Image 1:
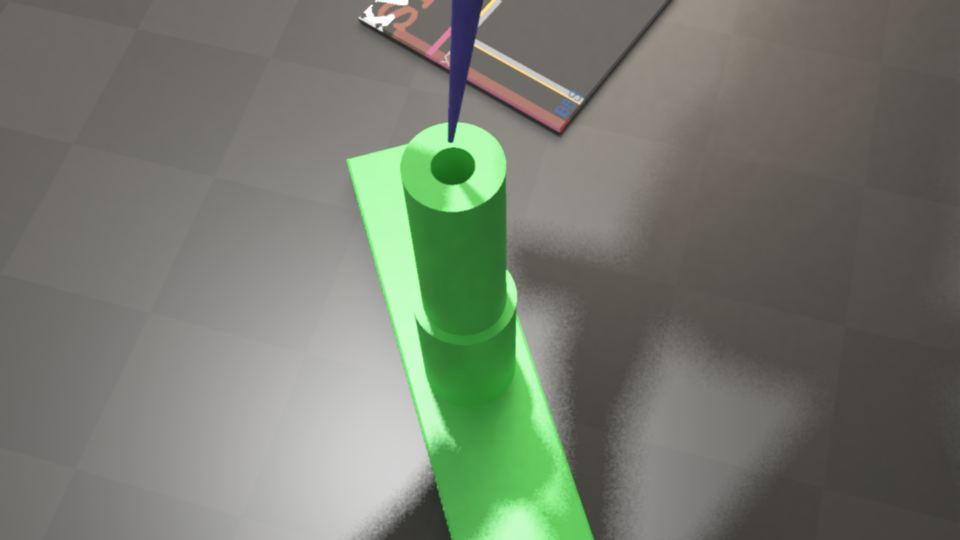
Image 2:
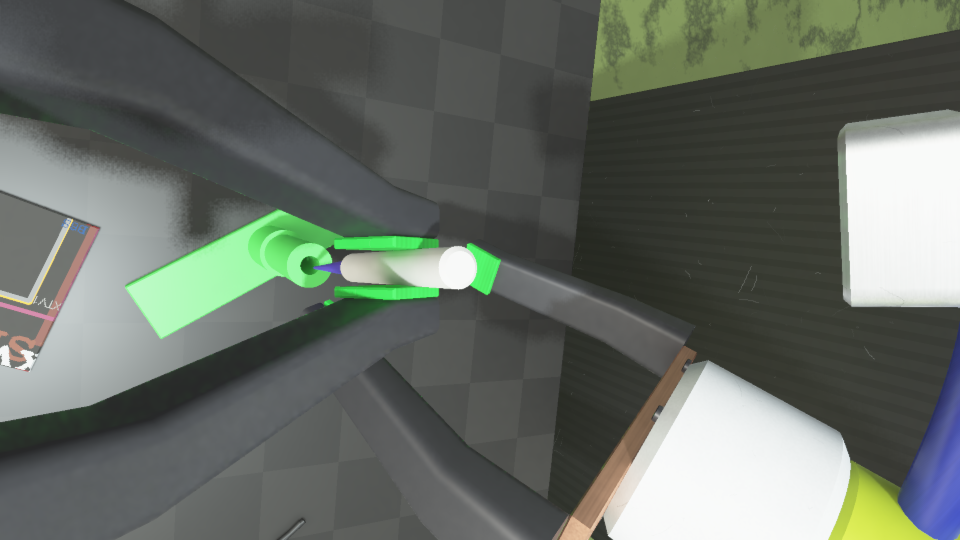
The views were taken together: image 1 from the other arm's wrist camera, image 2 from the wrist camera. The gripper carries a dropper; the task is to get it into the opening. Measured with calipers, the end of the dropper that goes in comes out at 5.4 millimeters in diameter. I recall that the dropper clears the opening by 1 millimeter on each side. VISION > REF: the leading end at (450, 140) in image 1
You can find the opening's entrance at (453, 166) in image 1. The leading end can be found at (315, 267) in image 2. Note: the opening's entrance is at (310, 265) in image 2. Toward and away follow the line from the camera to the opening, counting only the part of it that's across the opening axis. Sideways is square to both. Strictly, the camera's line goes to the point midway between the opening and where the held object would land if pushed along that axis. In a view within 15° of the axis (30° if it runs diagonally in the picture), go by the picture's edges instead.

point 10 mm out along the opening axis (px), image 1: (449, 130)
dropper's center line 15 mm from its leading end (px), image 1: (457, 82)
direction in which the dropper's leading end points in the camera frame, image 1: [-0.09, 0.44, 0.89]
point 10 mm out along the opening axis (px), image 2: (316, 268)
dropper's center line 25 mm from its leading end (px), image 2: (333, 267)
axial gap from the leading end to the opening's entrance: 7.4 mm
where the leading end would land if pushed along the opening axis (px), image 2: (310, 265)
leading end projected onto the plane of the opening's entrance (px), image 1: (452, 166)
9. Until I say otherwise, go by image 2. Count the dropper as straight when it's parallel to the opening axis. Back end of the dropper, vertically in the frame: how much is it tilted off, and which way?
6°, up
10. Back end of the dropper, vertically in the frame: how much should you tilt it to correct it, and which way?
6°, down
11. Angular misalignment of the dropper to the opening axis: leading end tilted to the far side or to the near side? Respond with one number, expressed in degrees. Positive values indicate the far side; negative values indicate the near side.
3
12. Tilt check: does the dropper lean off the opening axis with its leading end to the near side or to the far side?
far side
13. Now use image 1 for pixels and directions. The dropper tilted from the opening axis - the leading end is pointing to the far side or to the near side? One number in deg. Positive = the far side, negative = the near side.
2
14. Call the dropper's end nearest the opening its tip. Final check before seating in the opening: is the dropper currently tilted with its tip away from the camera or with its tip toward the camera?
It is tilted with its tip 2° away from the camera.
